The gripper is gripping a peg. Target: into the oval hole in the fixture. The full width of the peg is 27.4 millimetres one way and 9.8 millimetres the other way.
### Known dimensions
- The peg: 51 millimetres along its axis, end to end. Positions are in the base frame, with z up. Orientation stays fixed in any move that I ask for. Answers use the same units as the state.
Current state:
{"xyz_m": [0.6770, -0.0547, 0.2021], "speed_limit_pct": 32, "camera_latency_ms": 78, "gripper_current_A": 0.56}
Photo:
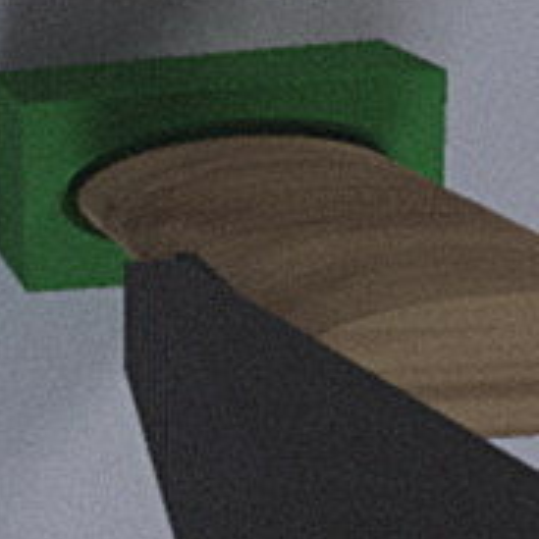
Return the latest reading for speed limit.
32%
